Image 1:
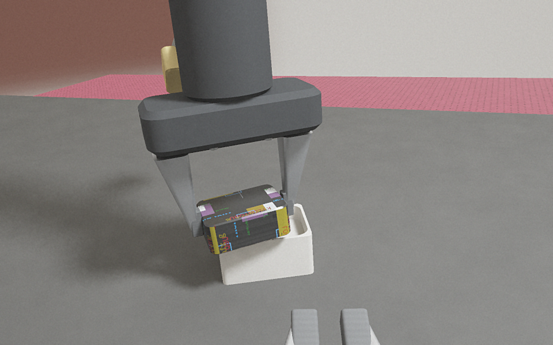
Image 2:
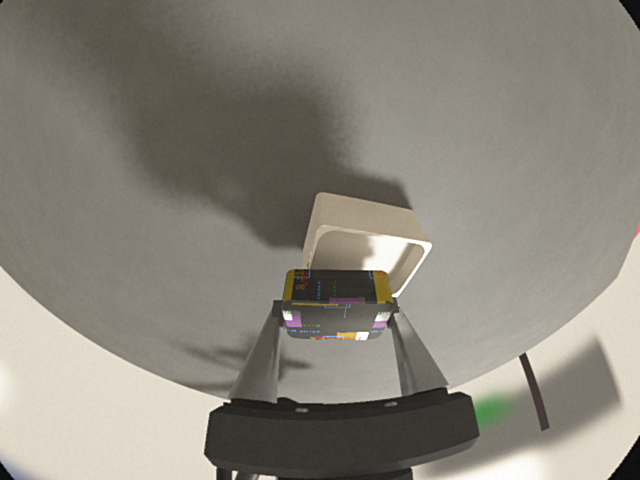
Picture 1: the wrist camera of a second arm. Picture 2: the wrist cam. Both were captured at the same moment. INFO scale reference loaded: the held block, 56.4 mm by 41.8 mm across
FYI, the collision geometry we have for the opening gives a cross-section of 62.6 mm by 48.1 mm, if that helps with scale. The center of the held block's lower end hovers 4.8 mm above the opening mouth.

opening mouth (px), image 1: (262, 223)
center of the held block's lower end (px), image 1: (245, 231)
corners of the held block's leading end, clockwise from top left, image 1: (202, 228), (273, 209), (291, 233), (213, 256)
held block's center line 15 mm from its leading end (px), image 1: (242, 212)
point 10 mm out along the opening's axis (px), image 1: (261, 211)
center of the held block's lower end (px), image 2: (336, 291)
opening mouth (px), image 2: (365, 269)
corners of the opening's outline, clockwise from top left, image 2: (321, 227), (430, 245), (395, 297), (304, 288)
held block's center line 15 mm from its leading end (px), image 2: (336, 313)
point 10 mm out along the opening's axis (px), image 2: (368, 282)
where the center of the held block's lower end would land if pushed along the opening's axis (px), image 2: (335, 285)
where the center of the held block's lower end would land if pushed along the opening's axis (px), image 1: (246, 237)

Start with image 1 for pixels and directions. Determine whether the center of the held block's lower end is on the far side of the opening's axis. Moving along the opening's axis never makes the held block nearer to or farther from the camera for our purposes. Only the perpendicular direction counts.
no

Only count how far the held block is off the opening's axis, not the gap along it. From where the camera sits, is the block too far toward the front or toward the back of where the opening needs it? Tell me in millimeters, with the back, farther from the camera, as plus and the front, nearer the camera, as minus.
-17.8 mm

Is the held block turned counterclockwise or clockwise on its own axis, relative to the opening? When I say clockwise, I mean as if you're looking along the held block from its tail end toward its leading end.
counterclockwise

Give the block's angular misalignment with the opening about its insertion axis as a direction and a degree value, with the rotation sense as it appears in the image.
anticlockwise 12 deg

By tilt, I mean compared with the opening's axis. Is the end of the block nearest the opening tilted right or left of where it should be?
right

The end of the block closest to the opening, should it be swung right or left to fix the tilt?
It should be swung left.

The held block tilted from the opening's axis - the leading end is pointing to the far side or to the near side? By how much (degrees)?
1° to the far side

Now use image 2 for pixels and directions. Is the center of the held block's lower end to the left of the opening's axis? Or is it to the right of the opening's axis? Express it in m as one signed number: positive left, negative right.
0.0189
